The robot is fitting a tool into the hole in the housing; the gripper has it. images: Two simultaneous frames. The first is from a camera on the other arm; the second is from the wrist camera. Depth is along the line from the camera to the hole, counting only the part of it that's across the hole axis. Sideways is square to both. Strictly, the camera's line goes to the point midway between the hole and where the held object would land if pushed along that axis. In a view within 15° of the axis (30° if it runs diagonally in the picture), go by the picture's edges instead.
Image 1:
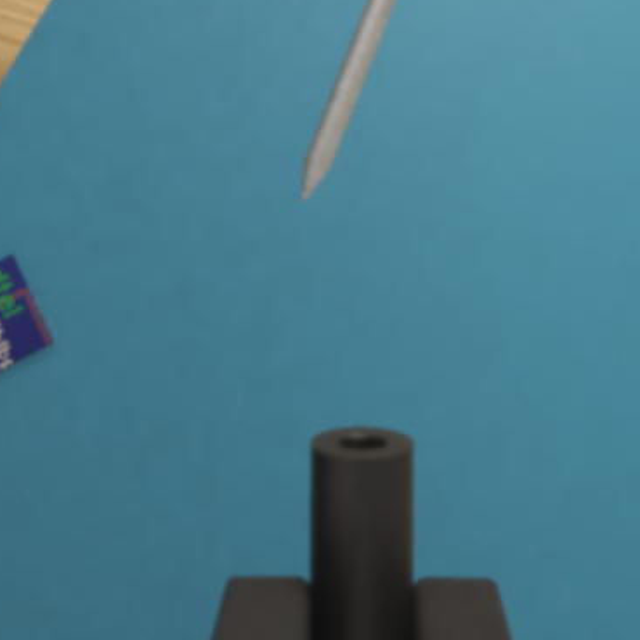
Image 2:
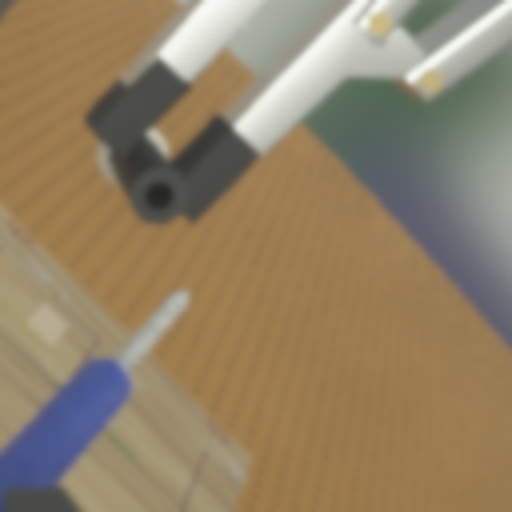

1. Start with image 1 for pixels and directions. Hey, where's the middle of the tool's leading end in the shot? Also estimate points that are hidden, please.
(302, 200)

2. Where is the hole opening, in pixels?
(361, 441)

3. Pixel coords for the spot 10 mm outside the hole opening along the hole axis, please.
(362, 339)

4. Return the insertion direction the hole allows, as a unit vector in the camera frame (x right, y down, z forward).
[0.00, 1.00, -0.02]

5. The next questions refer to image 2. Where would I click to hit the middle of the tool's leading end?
(186, 291)

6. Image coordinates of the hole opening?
(159, 196)

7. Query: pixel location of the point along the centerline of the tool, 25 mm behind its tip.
(136, 347)

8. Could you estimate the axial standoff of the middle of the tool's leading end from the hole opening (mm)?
23.0 mm

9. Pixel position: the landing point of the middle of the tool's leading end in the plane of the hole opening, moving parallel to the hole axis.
(160, 244)

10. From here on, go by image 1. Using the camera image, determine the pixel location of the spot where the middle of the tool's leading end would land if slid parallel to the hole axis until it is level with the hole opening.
(301, 423)

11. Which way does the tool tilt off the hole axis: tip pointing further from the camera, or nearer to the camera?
Nearer

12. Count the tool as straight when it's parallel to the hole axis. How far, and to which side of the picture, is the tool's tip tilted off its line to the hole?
20° to the left

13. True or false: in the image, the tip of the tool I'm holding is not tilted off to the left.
False

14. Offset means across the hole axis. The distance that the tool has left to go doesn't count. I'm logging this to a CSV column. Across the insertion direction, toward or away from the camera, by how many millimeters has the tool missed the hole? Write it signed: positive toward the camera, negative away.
-6.2

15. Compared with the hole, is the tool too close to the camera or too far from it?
Too far

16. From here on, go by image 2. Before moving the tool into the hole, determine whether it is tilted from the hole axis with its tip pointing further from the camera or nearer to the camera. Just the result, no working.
Further
